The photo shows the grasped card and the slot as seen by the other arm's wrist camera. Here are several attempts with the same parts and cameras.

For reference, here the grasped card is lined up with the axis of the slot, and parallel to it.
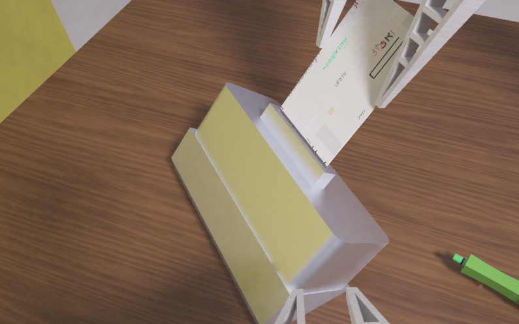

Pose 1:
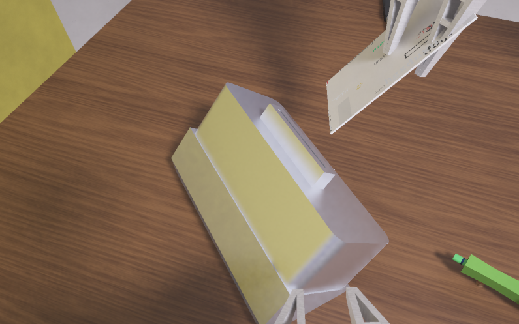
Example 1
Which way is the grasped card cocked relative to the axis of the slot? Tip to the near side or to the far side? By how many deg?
Far side, 7 degrees
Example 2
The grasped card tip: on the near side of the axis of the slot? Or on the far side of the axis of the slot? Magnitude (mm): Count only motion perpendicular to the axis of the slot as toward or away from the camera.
Far side, 2.5 mm
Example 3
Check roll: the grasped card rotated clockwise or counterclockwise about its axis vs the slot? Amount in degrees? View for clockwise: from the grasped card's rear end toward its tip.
Clockwise, 29 degrees
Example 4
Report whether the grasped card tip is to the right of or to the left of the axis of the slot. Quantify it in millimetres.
Right, 1.9 mm
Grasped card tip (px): (328, 106)
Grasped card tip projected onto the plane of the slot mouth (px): (304, 138)
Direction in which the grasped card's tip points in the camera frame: [-0.70, 0.51, 0.50]

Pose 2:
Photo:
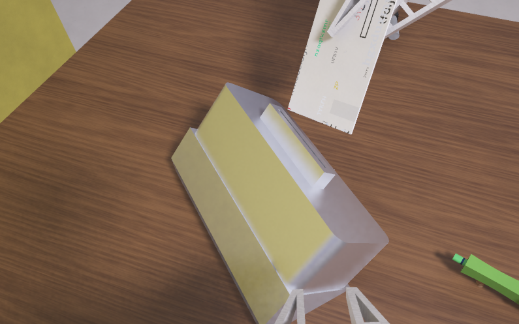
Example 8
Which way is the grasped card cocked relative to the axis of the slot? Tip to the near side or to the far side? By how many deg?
Near side, 11 degrees
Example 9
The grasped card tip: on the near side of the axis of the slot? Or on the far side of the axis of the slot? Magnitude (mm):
Far side, 7.5 mm
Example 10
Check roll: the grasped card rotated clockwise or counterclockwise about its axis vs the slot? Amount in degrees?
0 degrees
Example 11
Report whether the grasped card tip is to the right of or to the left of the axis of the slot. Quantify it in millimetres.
Right, 2.0 mm
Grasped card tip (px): (317, 121)
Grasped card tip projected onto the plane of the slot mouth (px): (306, 136)
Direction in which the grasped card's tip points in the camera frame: [-0.29, 0.92, 0.25]

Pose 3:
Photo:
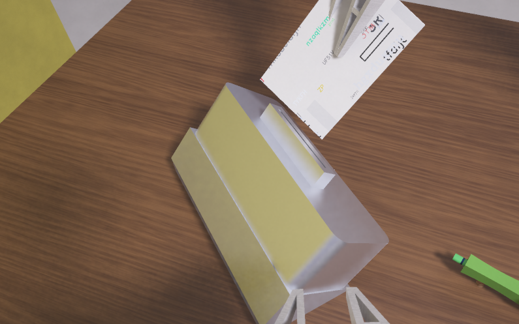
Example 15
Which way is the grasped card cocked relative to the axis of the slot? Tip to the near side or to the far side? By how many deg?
Far side, 3 degrees
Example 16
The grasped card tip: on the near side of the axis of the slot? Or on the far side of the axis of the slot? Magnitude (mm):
Far side, 18.7 mm
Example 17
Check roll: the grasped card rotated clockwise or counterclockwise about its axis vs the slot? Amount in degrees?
Counterclockwise, 30 degrees
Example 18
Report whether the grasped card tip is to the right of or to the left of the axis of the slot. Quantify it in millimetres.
Left, 14.9 mm
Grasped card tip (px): (290, 109)
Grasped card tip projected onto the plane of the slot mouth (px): (287, 114)
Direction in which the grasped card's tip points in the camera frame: [-0.61, 0.65, 0.45]

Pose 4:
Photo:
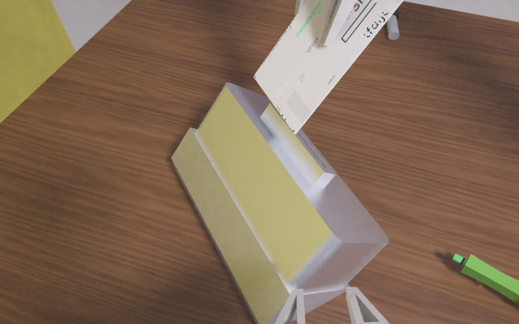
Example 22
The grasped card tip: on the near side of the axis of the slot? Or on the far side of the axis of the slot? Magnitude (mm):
Near side, 5.2 mm
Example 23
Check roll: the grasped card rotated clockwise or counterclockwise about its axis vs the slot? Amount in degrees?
Clockwise, 2 degrees
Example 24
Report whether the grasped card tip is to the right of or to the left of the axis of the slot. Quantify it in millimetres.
Left, 24.3 mm
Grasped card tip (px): (273, 104)
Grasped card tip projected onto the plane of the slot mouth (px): (265, 114)
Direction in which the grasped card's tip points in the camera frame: [-0.60, 0.69, 0.40]

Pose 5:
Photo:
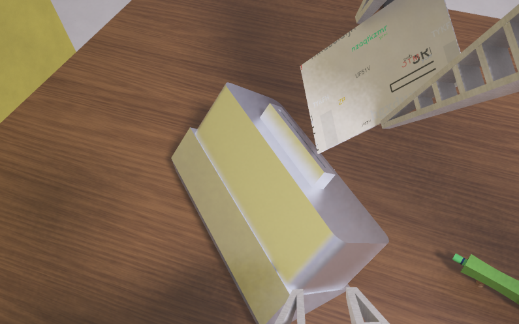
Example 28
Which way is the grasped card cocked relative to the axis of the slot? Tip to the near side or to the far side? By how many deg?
Far side, 22 degrees
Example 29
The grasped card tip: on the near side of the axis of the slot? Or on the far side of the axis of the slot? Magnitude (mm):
Near side, 6.4 mm
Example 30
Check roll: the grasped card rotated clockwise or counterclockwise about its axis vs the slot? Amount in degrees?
0 degrees
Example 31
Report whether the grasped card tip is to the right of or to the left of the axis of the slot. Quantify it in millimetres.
Left, 6.2 mm
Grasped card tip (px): (308, 108)
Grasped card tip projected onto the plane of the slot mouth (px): (290, 133)
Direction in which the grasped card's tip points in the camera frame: [-0.70, 0.29, 0.65]

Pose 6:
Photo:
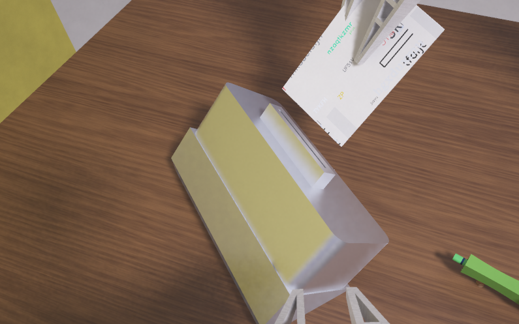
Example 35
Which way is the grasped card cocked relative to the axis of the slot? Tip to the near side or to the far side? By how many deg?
Far side, 1 degree
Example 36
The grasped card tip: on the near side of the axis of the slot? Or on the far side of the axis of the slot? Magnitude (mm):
Far side, 21.0 mm
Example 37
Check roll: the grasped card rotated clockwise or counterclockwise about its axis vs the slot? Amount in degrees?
Counterclockwise, 22 degrees
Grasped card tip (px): (311, 117)
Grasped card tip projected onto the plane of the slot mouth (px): (304, 126)
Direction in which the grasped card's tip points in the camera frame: [-0.60, 0.68, 0.42]

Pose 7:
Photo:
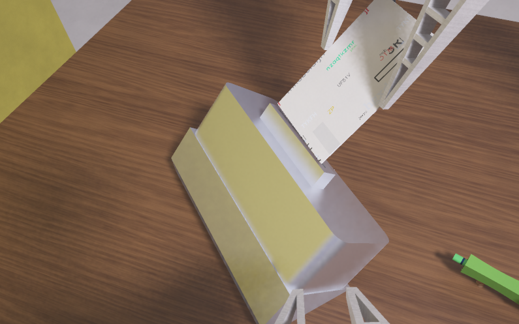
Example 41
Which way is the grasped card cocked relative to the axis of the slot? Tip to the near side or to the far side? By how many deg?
Near side, 6 degrees
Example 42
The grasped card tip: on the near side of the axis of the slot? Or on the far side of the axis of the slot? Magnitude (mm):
Near side, 3.8 mm
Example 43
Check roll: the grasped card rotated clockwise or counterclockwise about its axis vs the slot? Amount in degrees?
Clockwise, 2 degrees
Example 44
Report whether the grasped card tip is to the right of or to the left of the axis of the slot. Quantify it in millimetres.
Left, 3.1 mm
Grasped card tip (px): (298, 132)
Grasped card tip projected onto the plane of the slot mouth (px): (295, 135)
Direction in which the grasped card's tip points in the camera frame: [-0.69, 0.66, 0.30]
